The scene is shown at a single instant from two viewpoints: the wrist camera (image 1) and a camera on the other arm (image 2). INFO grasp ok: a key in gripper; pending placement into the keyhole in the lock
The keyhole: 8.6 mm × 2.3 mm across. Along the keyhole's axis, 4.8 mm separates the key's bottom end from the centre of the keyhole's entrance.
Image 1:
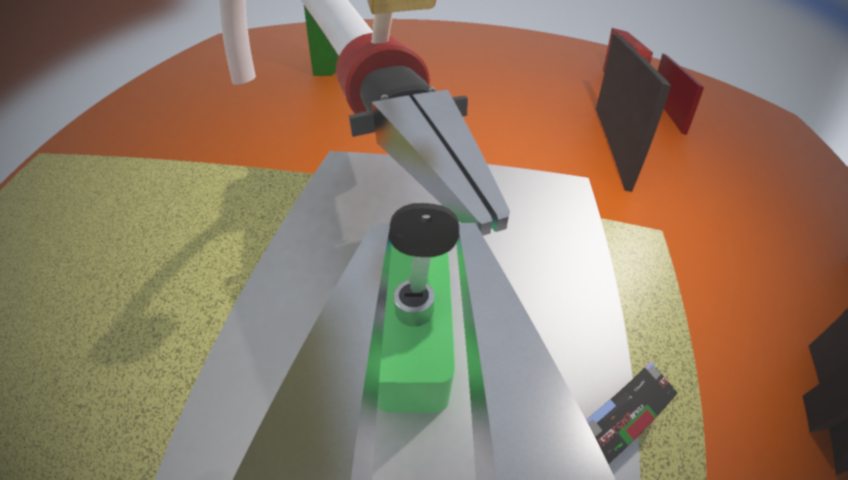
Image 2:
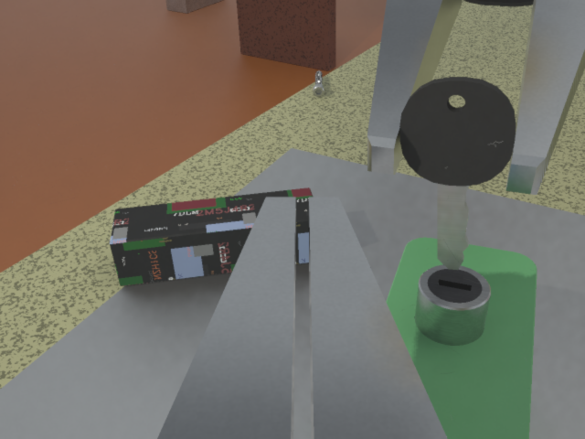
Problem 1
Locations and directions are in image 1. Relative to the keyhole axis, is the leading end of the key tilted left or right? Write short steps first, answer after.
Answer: Leading end at (415, 290)
50 mm back along its center line: (427, 207)
If it were straight, that would be at (413, 204)
The difference has a component of 14.0 px right
At about 2.87 px/mm, that's 14.0 / 2.87 = 4.9 mm
Its tail end leans asin(4.9 / 50) = 6° that way, so its leading end points left
=> Left
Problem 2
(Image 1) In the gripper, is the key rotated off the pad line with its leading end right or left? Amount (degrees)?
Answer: 6° left
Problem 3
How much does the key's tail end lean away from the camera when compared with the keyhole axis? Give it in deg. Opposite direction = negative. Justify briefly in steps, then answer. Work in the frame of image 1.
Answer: If it were straight, the key would be seen about 37° from end-on
It's seen about 35° from end-on
Its tail end leans 37 - 35 = 2° toward the camera, so its leading end points away from the camera
=> -2
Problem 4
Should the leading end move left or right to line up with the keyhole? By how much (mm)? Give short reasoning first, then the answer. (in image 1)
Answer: Leading end at (415, 290), keyhole at (413, 294)
Gap along the axis ≈ 4.8 mm
Pushed straight in, it lands at (415, 297)
Its miss has a component of 2.0 px right
Scale that way ≈ 2.17 px/mm
Offset = 2.0 / 2.17 = 0.9 mm
=> 0.9 mm left
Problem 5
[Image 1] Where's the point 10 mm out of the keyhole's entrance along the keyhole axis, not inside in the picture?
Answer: (413, 281)
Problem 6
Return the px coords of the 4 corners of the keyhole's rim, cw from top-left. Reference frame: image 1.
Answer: (404, 292), (423, 292), (423, 297), (404, 296)
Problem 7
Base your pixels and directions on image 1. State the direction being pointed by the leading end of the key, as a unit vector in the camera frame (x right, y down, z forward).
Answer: [-0.10, 0.68, 0.72]
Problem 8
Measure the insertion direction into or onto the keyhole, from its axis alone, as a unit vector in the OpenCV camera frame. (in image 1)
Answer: [0.00, 0.71, 0.71]
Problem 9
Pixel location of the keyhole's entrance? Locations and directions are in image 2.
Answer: (454, 285)
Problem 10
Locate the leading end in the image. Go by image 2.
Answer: (453, 267)
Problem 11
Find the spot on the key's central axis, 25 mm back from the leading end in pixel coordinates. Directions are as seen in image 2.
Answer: (455, 182)
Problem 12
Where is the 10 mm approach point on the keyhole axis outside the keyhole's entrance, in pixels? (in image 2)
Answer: (459, 255)
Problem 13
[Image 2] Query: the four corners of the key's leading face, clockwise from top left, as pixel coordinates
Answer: (449, 265), (458, 266), (457, 270), (448, 269)
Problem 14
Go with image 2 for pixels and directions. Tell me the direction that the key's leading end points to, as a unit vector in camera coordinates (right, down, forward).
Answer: [0.11, 0.85, 0.51]
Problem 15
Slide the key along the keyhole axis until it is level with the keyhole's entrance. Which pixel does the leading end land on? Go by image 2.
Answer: (451, 281)
